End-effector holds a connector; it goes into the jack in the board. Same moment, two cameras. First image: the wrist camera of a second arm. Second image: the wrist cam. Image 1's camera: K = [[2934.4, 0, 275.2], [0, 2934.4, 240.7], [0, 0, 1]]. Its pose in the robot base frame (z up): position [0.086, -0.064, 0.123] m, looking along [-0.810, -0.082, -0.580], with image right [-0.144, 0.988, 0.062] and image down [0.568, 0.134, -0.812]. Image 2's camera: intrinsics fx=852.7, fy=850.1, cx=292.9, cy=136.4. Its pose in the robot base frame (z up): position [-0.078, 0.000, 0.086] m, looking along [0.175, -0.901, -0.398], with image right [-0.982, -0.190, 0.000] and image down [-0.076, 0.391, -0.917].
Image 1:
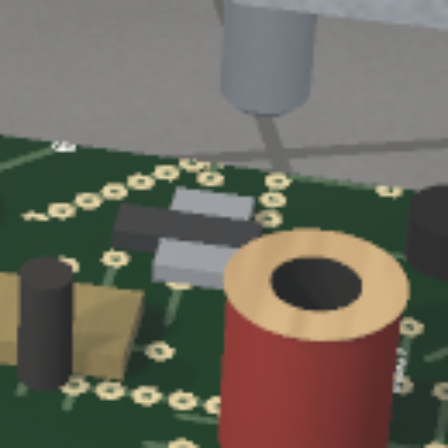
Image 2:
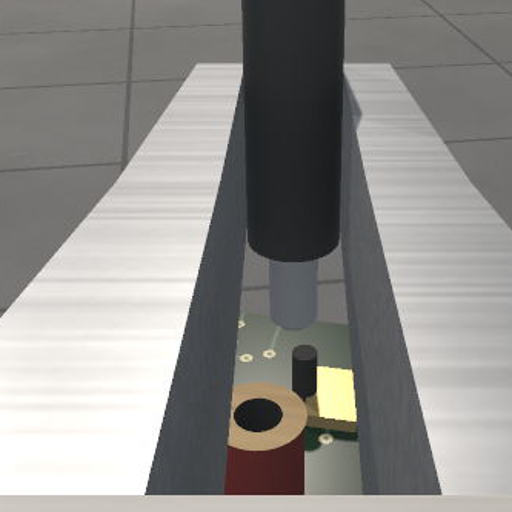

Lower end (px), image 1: [264, 100]
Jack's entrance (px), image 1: [316, 284]
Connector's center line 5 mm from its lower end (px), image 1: [269, 29]
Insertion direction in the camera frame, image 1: [-0.06, 0.81, 0.58]
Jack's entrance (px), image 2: [258, 415]
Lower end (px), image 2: [293, 320]
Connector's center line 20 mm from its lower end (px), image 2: [293, 164]
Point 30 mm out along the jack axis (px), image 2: [253, 185]
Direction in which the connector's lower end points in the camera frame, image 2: [0.00, 0.92, 0.40]
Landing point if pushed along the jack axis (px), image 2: [293, 393]
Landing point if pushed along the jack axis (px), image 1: [254, 243]
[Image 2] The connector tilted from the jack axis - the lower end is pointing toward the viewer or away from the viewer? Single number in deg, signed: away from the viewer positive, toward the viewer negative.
0
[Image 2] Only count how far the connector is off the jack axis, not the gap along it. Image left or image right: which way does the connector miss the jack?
Image right
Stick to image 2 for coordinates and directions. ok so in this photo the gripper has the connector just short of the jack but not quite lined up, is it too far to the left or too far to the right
too far to the right
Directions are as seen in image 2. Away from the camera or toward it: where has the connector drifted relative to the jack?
Away from it
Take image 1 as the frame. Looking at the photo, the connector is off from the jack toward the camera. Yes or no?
No
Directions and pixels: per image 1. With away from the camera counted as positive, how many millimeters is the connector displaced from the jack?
4 mm
